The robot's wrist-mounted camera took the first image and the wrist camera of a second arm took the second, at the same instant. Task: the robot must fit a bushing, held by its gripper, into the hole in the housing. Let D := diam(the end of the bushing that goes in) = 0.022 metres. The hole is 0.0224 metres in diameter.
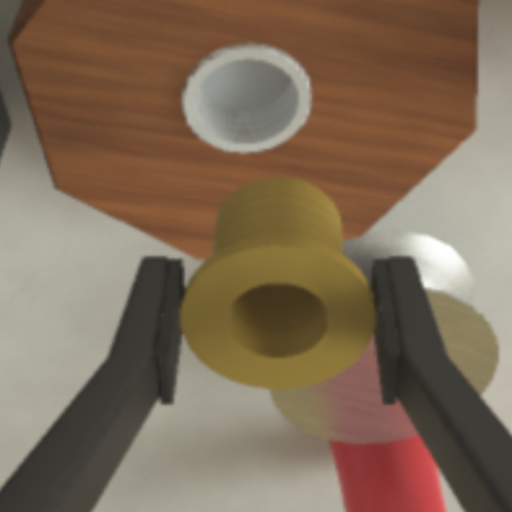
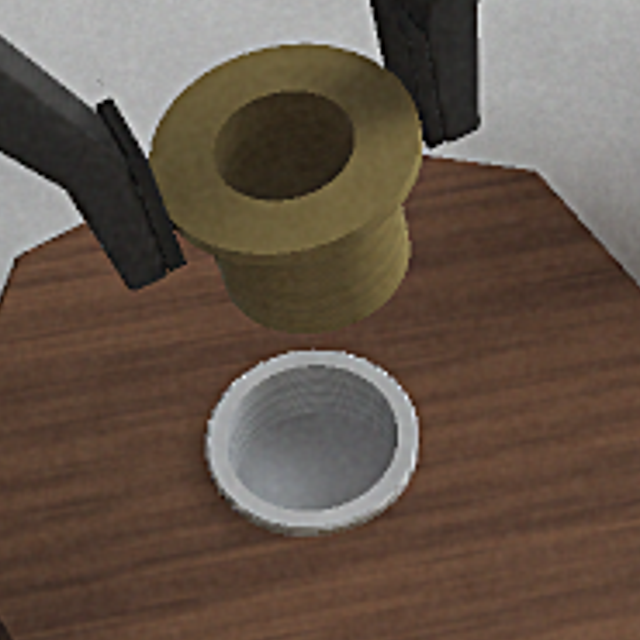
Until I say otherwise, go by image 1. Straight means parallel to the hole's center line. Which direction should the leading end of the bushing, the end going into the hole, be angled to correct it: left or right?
left

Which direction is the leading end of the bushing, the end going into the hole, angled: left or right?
right

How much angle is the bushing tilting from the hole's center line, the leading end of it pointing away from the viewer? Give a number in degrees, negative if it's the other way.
+4

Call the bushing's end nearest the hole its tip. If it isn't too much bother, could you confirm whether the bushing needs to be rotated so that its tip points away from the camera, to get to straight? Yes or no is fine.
No

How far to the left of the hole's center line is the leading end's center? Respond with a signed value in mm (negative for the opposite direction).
-3.6

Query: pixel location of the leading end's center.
x=278, y=228

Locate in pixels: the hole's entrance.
x=247, y=102

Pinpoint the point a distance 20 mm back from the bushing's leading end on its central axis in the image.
x=278, y=320

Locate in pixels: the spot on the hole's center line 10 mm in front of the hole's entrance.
x=249, y=132

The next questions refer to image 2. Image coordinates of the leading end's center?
x=315, y=256

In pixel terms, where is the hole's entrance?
x=312, y=436

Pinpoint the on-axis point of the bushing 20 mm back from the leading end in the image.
x=284, y=145

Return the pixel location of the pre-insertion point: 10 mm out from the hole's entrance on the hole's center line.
x=306, y=395

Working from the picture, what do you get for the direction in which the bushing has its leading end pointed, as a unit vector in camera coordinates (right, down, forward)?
[0.10, 0.58, 0.81]

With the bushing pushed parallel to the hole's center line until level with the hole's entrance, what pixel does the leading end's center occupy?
x=335, y=423

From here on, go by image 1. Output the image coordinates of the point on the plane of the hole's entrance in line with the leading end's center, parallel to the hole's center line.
x=264, y=100
